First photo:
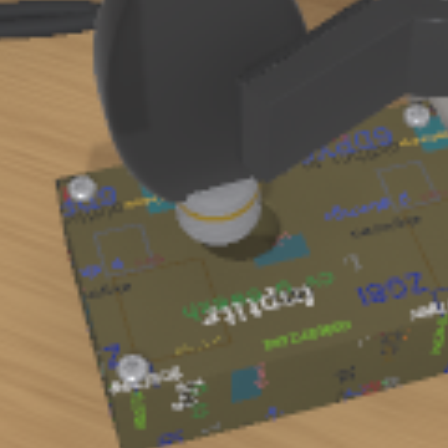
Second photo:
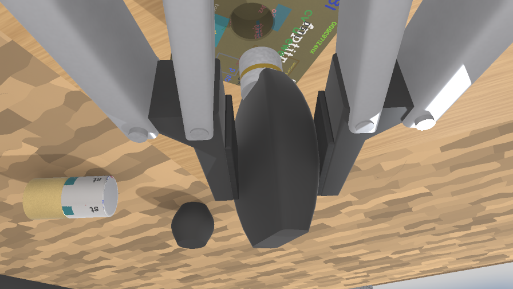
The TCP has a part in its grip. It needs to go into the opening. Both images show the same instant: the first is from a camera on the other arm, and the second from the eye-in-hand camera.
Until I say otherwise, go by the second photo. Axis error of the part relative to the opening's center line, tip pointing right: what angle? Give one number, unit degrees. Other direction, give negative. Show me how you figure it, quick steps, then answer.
Tip at (259, 60)
50 mm back along its center line: (271, 169)
If it were straight, that would be at (266, 163)
The difference has a component of 5.2 px right
At about 2.89 px/mm, that's 5.2 / 2.89 = 1.8 mm
Its tail end leans asin(1.8 / 50) = 2° that way, so its tip points left
So: -2

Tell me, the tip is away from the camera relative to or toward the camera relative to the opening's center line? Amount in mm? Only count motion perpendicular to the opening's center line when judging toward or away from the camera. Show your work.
The second photo: tip at (259, 60), opening at (251, 22)
The first photo: tip at (218, 211), opening at (239, 226)
Let g be the gap along the axis, d the offset away from the second photo's camera, and s the offset to the right in the second photo
s ≈ 2.5 mm
In the second photo it looks 15.4 mm out along the axis: 0.61 g + 0.79 d - 0.01 s = 15.4
In the first photo it looks 3.1 mm out along the axis: 0.63 g - 0.54 d - 0.56 s = 3.1
Solving: g = 14.4 mm, d = 8.4 mm
So: 8.4 mm away

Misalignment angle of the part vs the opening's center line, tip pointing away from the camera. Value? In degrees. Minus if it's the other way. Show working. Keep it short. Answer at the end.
If it were straight, the part would be seen about 43° from end-on
It's seen about 49° from end-on
Its tail end leans 49 - 43 = 6° away from the camera, so its tip points toward the camera
So: -6
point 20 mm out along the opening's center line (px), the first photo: (238, 166)
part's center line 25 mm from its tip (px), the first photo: (211, 139)
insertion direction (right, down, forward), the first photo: [-0.01, 0.70, 0.72]
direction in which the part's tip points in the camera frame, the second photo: [-0.08, -0.87, 0.49]
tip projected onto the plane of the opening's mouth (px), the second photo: (258, 38)
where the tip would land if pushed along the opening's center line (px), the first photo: (219, 253)
